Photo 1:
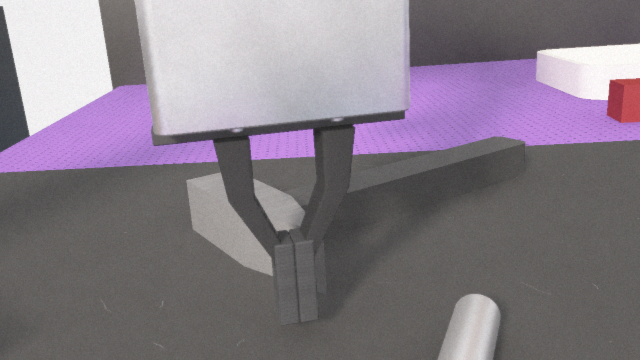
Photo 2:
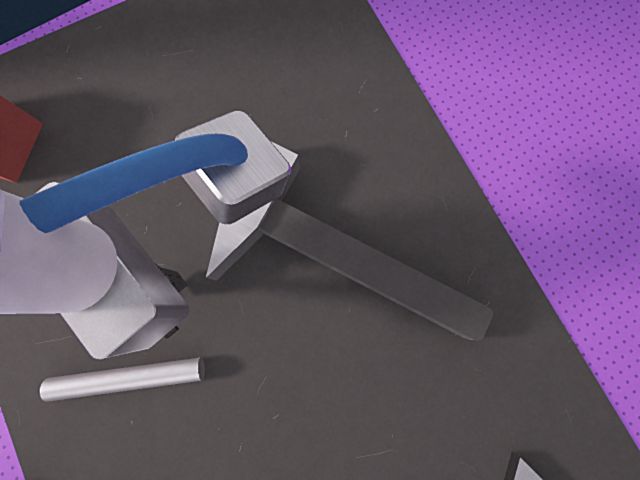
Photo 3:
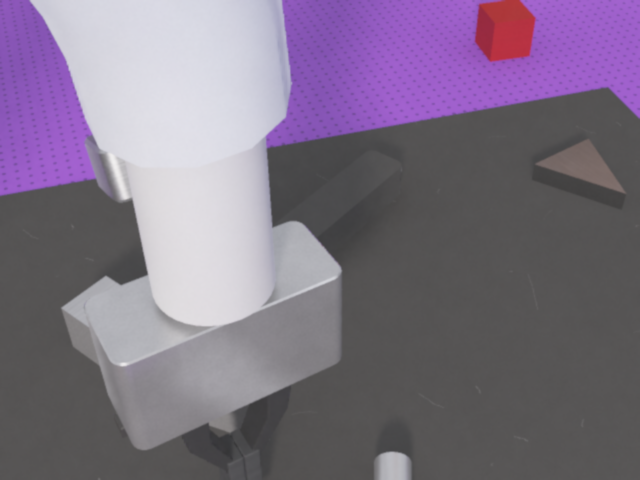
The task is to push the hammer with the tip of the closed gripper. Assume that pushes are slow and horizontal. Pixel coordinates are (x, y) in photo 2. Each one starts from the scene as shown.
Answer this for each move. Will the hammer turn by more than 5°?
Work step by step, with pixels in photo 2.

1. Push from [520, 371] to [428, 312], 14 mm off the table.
Center of mass: [266, 208]
Looking along the push, its line passes 1 mm right of the center of mass.
That leaves almost no lever to turn it.
Answer: No

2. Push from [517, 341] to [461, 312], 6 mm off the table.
Center of mass: [266, 208]
Looking along the push, its line passes 1 mm left of the center of mass.
That leaves almost no lever to turn it.
Answer: No

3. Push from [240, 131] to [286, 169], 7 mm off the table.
Center of mass: [266, 208]
Looking along the push, its line passes 37 mm left of the center of mass.
Pushing on the left turns it clockwise.
Answer: Yes

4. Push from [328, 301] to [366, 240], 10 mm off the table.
Center of mass: [266, 208]
Looking along the push, its line passes 82 mm right of the center of mass.
Pushing on the right turns it counterclockwise.
Answer: Yes

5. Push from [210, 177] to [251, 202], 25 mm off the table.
Center of mass: [266, 208]
Looking along the push, its line passes 3 mm right of the center of mass.
That leaves almost no lever to turn it.
Answer: No

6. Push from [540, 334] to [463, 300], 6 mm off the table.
Center of mass: [266, 208]
Looking along the push, its line passes 3 mm left of the center of mass.
That leaves almost no lever to turn it.
Answer: No
